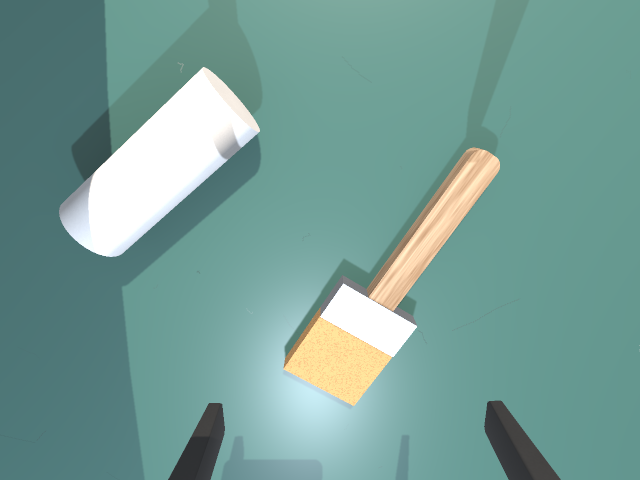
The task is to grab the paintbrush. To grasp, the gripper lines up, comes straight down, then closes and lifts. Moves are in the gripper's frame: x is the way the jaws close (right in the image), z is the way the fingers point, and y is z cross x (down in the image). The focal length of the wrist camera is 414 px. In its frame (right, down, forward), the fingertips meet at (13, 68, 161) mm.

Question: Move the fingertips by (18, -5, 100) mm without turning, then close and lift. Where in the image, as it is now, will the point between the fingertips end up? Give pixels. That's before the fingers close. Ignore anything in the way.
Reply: (373, 293)

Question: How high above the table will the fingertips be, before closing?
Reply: 6 mm

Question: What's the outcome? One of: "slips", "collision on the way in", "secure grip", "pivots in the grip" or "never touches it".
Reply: secure grip

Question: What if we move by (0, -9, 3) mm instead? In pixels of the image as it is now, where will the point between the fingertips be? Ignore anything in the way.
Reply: (353, 391)

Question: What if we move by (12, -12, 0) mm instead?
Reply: (385, 390)
